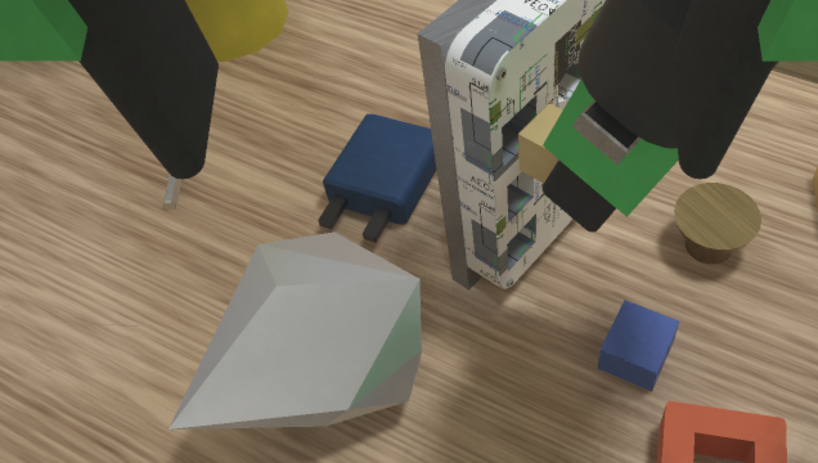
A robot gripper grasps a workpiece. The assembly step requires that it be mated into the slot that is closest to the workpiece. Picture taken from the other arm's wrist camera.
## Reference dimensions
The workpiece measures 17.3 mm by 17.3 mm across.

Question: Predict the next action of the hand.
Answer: It's lined up and straight, so push it straight in.

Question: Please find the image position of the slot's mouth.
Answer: x=519, y=131

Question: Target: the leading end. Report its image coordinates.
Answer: x=532, y=136

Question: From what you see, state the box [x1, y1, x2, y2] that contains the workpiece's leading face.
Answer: [518, 105, 546, 166]

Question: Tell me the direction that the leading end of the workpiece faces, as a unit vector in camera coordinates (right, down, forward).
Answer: [-0.79, -0.48, 0.39]

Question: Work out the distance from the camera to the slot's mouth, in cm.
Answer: 28.0 cm

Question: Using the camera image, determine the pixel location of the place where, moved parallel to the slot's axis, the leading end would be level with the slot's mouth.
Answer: x=521, y=129
